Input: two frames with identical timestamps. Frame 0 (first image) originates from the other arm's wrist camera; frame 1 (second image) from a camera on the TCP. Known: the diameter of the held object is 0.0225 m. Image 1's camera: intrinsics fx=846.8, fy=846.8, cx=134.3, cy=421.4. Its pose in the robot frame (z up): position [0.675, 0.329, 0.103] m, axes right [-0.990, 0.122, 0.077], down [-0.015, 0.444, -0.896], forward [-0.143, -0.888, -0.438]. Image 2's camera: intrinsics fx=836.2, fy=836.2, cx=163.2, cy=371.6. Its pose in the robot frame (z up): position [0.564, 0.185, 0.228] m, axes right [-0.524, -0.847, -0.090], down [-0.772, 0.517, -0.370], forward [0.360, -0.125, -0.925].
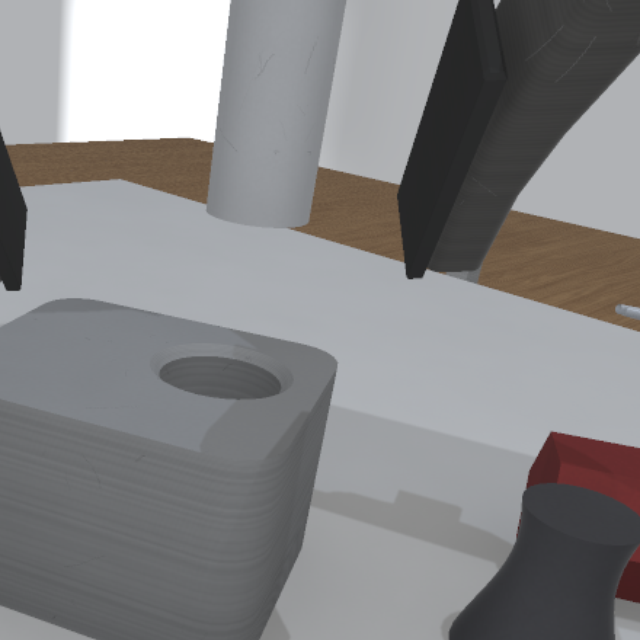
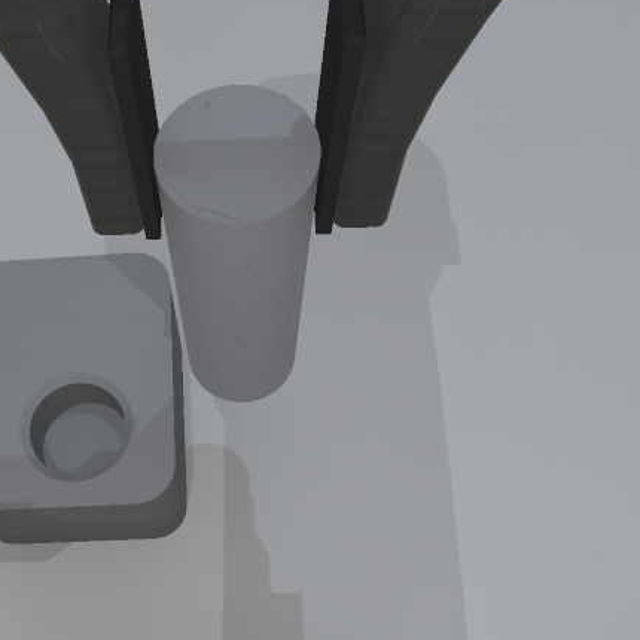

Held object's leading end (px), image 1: (257, 215)
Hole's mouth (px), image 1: (221, 369)
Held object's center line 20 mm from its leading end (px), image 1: (270, 119)
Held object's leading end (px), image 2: (241, 352)
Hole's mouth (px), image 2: (75, 425)
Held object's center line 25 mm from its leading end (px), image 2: (240, 300)
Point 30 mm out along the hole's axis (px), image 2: (48, 379)
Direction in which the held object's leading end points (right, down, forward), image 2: [0.10, 0.37, 0.93]
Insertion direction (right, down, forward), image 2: [0.09, 0.37, 0.92]
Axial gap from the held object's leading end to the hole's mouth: 21 mm
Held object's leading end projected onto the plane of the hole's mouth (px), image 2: (241, 387)
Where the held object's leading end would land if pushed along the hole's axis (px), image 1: (244, 307)
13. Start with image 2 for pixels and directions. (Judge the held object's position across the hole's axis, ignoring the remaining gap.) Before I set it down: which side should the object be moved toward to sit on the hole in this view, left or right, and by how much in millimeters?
Left, 40 millimeters
